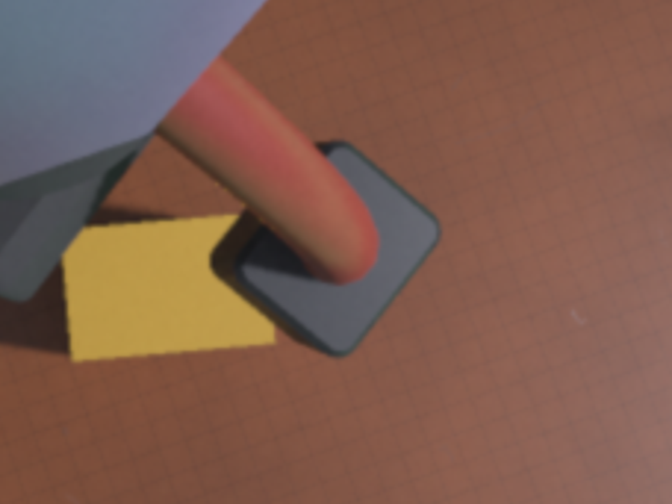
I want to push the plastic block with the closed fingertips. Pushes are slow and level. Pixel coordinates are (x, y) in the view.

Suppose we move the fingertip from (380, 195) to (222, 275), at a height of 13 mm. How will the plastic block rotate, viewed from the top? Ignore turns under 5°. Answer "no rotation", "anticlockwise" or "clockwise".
no rotation
